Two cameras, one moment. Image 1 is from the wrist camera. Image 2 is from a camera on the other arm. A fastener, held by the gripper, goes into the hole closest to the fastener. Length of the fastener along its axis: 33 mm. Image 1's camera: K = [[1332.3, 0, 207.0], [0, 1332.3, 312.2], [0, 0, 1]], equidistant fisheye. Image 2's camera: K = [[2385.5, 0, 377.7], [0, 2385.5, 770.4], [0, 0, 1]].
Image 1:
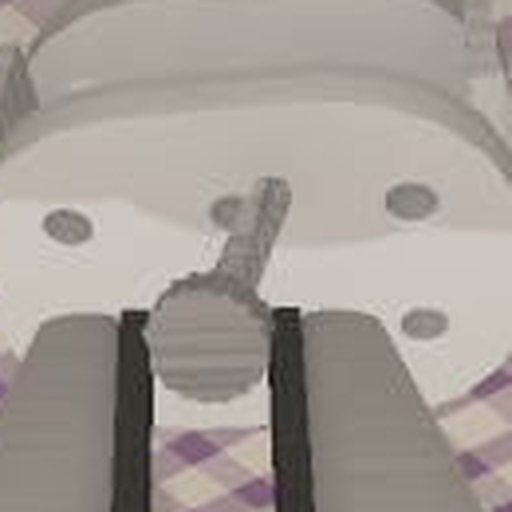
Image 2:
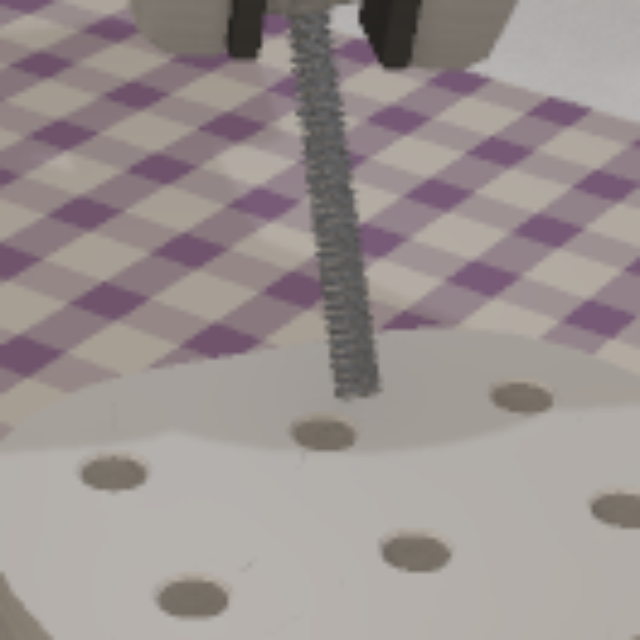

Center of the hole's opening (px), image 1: (235, 217)
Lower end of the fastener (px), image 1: (271, 194)
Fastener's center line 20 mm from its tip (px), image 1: (235, 278)
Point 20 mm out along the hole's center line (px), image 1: (216, 369)
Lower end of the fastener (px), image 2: (358, 393)
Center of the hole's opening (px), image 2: (325, 431)
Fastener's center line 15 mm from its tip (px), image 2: (332, 202)
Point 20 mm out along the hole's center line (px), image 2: (335, 195)
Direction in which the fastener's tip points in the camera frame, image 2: [0.13, 0.93, 0.35]
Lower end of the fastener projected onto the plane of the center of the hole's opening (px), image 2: (357, 402)
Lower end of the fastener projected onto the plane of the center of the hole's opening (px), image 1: (272, 189)

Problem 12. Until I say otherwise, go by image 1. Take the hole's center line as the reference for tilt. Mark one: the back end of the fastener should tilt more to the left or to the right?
right

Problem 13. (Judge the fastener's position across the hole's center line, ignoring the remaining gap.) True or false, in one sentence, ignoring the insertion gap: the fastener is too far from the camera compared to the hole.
False, it is not too far from the camera.

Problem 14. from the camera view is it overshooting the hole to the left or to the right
to the right

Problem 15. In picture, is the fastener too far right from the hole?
Yes

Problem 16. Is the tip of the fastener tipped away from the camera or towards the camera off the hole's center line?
Away

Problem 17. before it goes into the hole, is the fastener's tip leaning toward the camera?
no
